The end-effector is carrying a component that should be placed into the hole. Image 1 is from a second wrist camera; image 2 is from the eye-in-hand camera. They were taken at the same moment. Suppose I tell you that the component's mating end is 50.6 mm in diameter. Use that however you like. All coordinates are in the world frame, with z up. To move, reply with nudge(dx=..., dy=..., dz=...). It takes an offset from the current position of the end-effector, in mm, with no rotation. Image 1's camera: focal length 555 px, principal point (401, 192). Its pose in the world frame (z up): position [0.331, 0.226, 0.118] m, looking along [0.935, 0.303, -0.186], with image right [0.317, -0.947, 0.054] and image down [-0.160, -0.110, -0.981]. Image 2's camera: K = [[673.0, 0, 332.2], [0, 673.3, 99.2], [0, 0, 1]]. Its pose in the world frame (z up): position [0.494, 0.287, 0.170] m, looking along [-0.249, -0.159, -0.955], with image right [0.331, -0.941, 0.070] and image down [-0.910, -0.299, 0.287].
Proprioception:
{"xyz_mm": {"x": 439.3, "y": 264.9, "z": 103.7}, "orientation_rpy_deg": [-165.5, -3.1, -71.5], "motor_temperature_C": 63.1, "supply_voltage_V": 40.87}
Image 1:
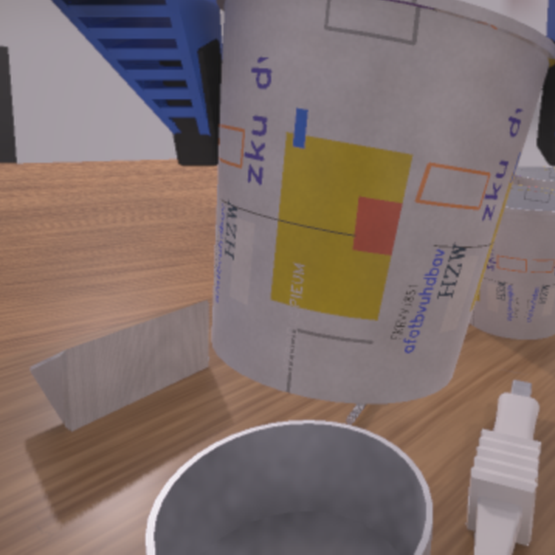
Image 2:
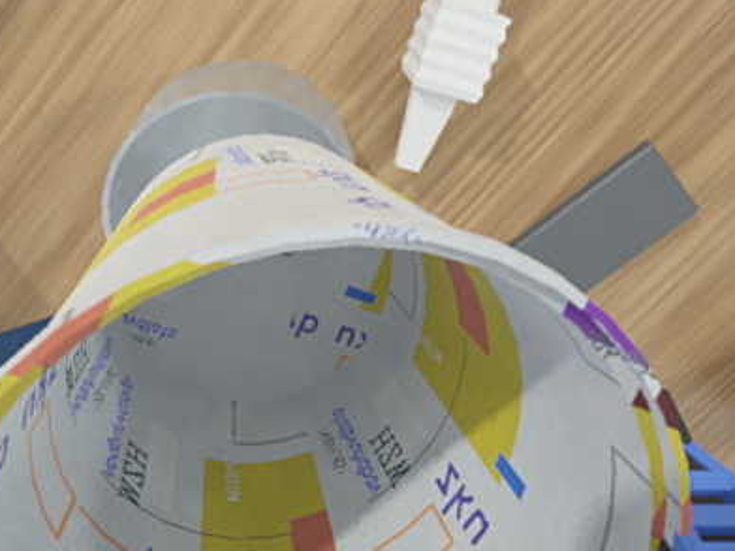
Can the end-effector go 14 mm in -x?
nudge(dx=-14.0, dy=0.0, dz=0.0)
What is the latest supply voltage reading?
40.87 V
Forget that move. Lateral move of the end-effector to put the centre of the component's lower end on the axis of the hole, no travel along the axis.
nudge(dx=-7.0, dy=4.9, dz=0.0)
